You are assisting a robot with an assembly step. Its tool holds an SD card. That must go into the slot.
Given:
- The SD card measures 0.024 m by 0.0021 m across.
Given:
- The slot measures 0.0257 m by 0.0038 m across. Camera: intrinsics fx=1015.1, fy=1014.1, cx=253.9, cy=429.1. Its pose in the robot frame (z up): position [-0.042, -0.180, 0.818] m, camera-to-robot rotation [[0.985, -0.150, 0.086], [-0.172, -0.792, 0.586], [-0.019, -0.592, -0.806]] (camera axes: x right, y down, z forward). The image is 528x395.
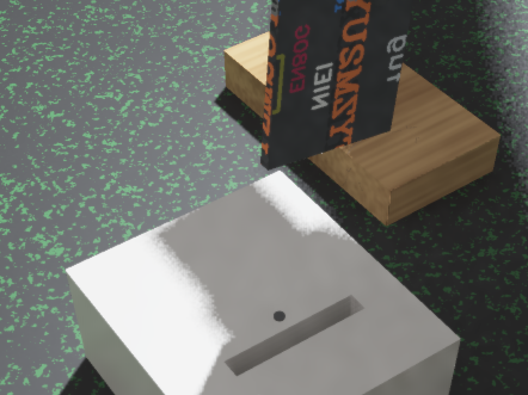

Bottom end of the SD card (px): (327, 147)
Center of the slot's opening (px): (295, 334)
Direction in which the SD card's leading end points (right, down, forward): [-0.06, 0.68, 0.73]
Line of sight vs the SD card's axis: 59°
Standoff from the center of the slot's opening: 21.9 mm

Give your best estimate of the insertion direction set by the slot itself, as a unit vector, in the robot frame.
[0.00, 0.00, -1.00]

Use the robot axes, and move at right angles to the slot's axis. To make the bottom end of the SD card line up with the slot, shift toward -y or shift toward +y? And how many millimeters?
18.5 mm -y

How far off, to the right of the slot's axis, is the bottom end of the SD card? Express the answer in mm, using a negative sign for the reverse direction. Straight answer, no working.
+4.0

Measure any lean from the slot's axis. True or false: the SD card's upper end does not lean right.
false

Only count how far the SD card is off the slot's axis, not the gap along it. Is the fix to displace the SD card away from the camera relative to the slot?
No

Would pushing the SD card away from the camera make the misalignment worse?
Yes

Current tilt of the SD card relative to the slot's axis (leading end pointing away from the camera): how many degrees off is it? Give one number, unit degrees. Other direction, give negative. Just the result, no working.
-7
